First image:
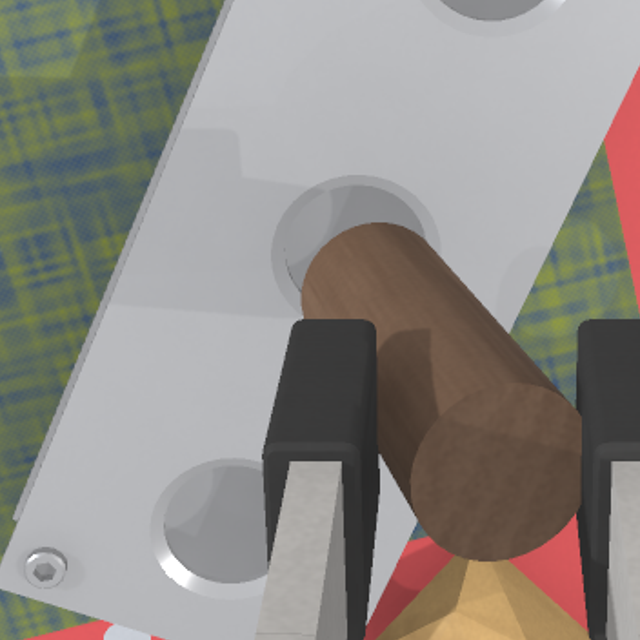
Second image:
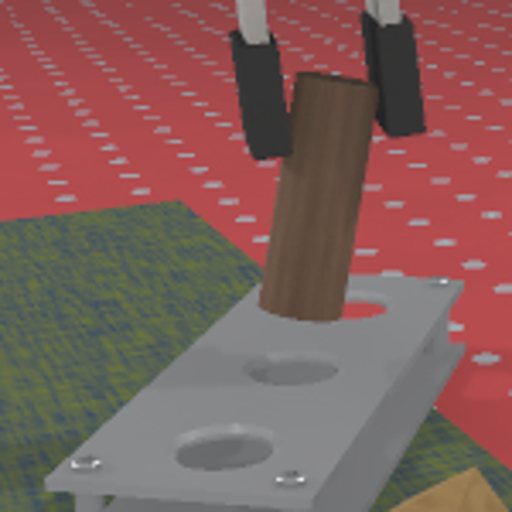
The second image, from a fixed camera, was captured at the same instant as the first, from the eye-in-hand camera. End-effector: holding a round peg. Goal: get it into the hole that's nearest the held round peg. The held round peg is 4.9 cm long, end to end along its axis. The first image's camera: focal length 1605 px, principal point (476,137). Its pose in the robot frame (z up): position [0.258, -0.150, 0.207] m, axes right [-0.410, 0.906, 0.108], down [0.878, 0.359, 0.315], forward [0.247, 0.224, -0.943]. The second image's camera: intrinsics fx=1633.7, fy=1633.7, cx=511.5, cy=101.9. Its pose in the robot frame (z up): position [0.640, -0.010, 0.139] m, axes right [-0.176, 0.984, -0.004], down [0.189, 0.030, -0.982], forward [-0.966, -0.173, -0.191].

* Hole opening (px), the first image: (356,255)
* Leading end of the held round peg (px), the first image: (373,293)
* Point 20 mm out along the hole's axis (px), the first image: (363,322)
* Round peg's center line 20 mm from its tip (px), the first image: (418,354)
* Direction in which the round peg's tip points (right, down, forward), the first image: [-0.30, -0.24, 0.92]
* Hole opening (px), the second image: (294,367)
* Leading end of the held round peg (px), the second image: (300,310)
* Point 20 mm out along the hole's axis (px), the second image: (291,275)
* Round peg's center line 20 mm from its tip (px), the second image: (315,216)
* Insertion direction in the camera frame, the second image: [0.00, 0.98, 0.19]
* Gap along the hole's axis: 12.2 mm
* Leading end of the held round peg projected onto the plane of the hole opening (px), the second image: (301,366)
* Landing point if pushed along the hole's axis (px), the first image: (369,253)
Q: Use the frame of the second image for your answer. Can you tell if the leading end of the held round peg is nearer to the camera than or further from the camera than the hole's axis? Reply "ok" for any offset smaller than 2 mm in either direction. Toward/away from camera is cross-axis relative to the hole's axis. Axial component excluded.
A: ok
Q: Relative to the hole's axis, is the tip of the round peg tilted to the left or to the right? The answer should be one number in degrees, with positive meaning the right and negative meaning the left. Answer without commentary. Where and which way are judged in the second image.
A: -11
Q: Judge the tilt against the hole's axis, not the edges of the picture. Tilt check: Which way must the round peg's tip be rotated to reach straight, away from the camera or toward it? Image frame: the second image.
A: The tip must be rotated 5° away from the camera.
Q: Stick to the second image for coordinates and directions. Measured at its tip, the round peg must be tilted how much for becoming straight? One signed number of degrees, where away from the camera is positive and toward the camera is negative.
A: +5°
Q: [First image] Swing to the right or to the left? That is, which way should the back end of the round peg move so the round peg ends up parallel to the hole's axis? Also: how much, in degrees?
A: Left, 12°
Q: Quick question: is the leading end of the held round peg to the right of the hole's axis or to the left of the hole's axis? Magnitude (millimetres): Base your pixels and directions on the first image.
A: Right, 1.6 mm
